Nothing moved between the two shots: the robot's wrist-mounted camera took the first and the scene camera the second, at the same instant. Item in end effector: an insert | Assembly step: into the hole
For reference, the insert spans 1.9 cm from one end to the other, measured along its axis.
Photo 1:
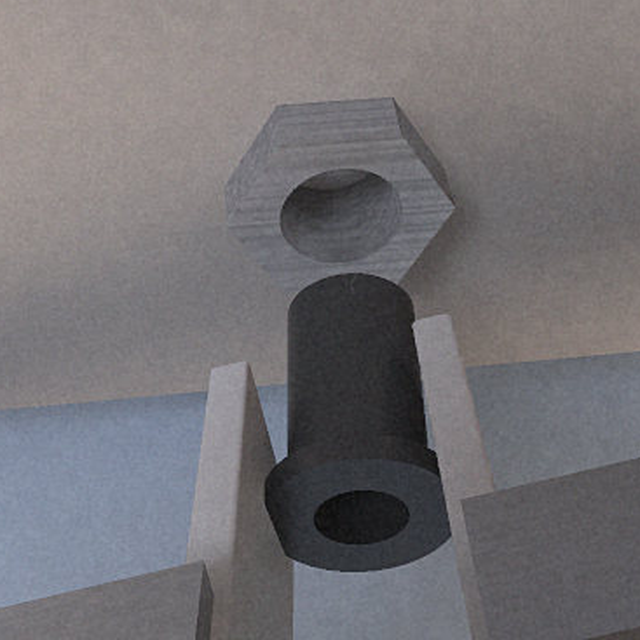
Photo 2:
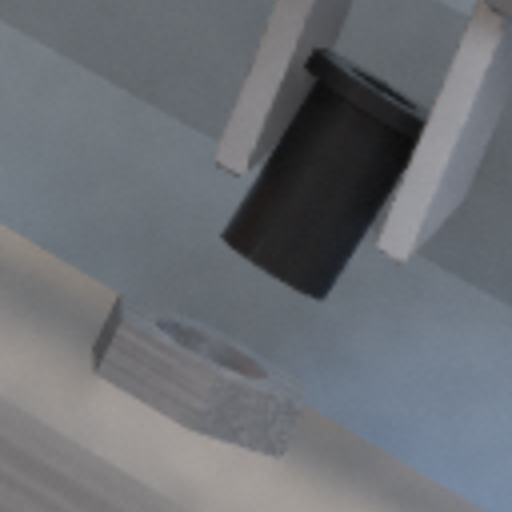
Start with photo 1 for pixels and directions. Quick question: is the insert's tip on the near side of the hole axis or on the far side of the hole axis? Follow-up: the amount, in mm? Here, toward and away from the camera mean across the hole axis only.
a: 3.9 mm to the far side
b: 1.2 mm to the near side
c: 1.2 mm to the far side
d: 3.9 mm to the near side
a
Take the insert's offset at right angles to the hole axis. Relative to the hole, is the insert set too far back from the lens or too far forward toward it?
Too far back from the lens, 3.9 mm.
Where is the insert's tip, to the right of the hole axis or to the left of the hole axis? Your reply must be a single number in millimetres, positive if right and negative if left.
-0.6
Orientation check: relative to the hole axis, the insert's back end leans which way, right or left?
Left
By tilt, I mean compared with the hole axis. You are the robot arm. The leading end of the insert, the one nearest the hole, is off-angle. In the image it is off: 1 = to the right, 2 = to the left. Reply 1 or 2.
1
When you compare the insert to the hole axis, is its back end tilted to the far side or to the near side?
Far side
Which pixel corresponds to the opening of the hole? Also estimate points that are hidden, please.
(341, 216)
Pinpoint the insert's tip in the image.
(351, 316)
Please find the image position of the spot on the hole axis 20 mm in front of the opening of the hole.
(370, 390)
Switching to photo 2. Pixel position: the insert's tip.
(272, 267)
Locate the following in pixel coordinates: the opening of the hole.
(212, 349)
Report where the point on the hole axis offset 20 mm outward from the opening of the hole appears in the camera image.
(310, 150)
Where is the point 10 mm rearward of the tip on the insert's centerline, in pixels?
(331, 173)
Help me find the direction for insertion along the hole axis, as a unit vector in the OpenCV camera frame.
[-0.45, 0.89, 0.04]
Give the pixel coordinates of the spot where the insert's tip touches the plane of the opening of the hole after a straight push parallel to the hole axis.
(231, 350)
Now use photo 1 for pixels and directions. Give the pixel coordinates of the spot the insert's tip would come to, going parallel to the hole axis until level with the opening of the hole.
(340, 249)
